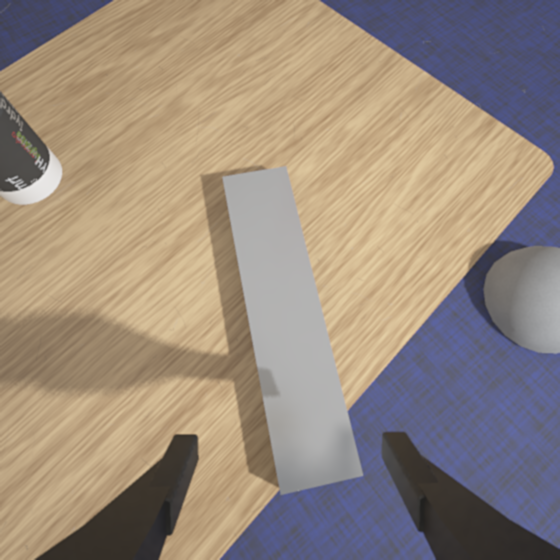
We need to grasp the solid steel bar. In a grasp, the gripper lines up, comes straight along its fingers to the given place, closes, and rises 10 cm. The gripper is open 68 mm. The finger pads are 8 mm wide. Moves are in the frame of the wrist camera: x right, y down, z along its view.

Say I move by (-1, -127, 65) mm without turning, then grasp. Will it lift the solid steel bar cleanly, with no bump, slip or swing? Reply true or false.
false

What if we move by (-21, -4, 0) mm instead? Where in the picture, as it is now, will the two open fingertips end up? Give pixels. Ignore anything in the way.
(140, 437) and (323, 435)

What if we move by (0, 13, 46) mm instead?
(218, 434) and (357, 432)
